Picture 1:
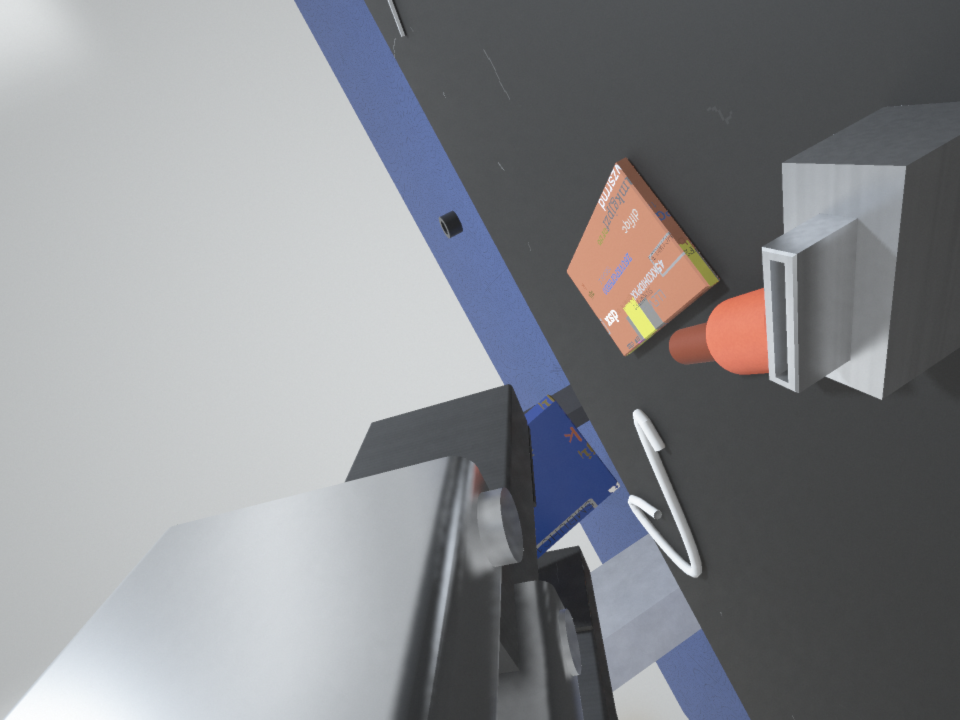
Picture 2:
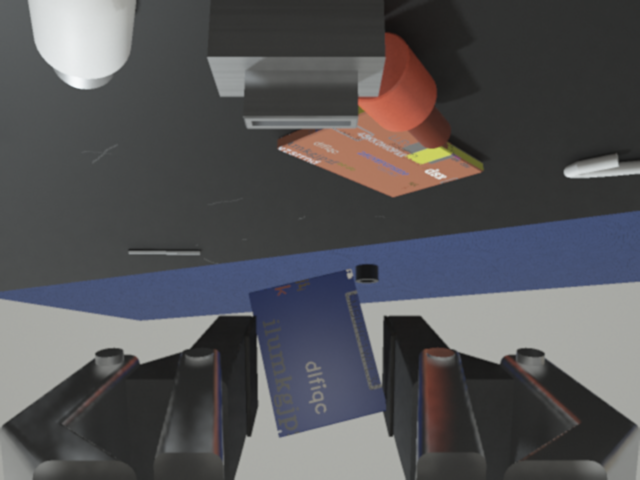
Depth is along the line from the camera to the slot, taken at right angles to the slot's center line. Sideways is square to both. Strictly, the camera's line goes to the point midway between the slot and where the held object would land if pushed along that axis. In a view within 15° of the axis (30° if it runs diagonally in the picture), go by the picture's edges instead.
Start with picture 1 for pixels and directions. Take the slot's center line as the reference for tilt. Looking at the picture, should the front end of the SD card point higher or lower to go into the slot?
lower
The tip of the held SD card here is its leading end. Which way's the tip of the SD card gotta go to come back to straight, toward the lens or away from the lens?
Away
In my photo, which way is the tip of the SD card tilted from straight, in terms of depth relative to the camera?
Toward the camera
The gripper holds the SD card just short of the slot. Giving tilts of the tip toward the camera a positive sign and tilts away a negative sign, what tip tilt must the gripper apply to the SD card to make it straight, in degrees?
-10°
